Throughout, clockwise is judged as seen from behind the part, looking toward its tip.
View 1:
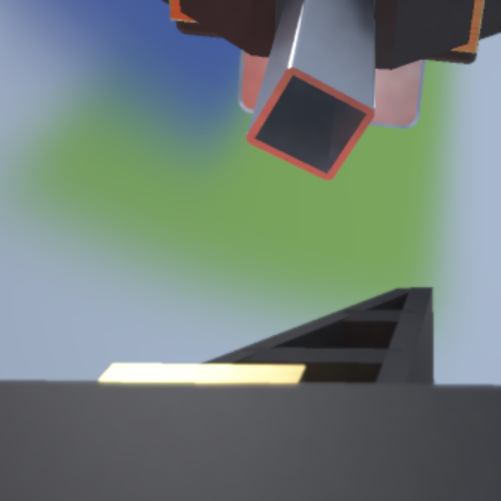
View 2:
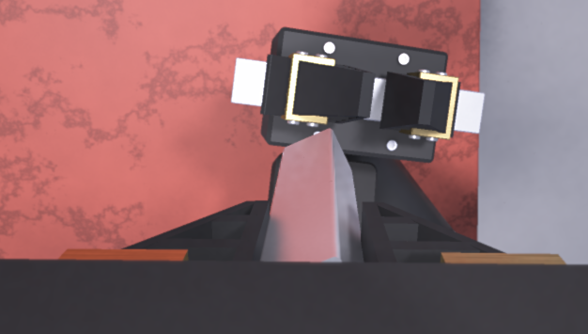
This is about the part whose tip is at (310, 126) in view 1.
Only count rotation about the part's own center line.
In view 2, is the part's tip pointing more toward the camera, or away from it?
away
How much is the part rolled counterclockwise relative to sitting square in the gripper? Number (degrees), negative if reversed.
25
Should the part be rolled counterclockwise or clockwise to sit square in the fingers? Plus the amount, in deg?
clockwise, 25°
